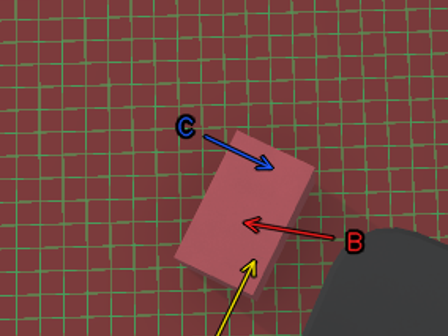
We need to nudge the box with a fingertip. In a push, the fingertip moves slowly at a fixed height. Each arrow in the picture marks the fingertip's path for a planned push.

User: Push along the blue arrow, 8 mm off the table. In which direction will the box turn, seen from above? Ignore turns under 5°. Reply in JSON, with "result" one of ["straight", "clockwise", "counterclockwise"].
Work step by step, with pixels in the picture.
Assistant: The push goes from (205, 136) to (271, 167).
In the picture, it goes mostly right.
The center of mass is at (247, 218). Projected to the push's height, it's at (248, 222).
The push's line passes above the center of mass.
Pushing right, above the center of mass, turns it clockwise.
Answer: {"result": "clockwise"}
